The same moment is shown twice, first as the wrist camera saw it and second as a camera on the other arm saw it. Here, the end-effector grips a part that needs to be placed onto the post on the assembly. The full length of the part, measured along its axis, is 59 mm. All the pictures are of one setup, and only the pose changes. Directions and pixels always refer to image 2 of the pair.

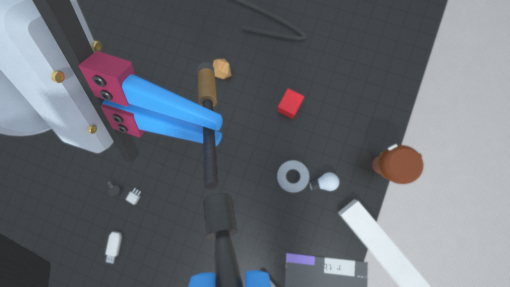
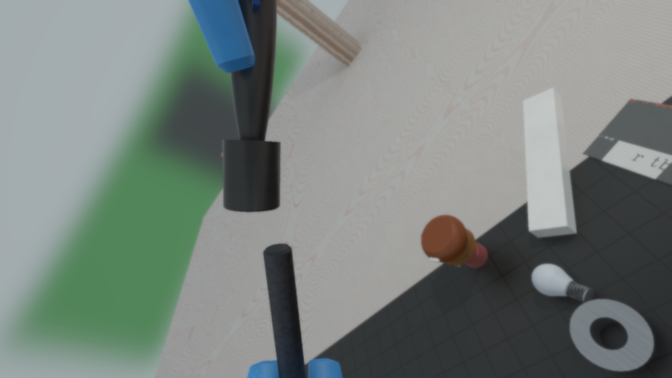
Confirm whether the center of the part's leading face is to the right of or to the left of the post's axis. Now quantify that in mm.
3.6 mm left
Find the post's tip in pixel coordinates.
[277, 247]

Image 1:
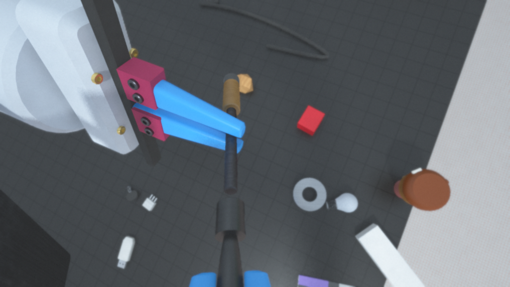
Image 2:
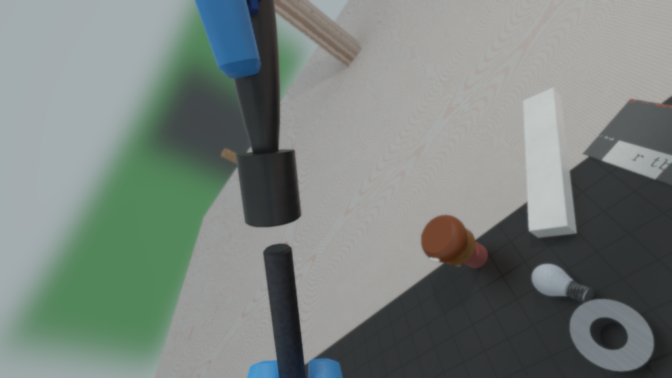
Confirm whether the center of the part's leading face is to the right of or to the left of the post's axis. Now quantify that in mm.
0.0 mm
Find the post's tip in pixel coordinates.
[277, 247]

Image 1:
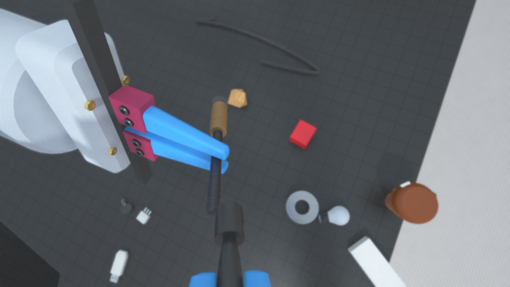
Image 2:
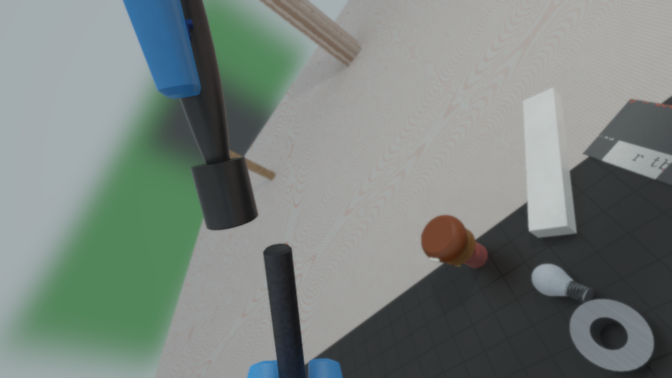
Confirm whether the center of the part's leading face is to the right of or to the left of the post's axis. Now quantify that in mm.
7.6 mm left
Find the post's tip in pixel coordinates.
[277, 247]

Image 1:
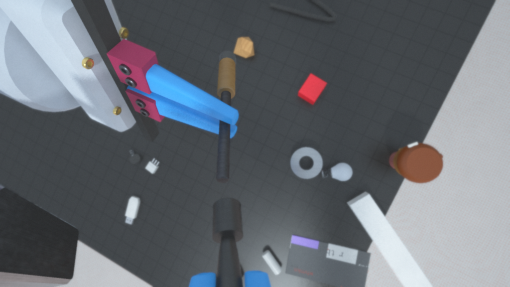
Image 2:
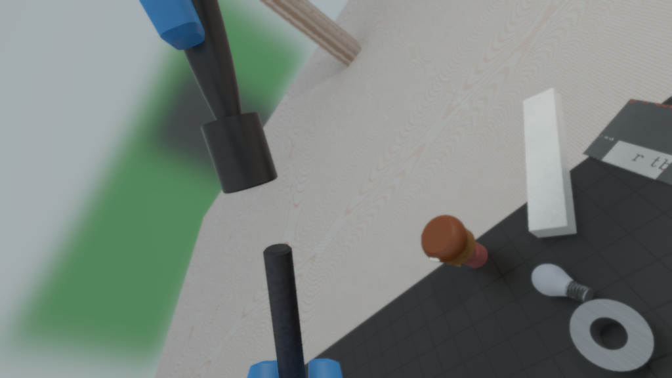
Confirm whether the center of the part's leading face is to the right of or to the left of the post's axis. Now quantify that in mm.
3.2 mm left
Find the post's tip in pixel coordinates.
[277, 247]
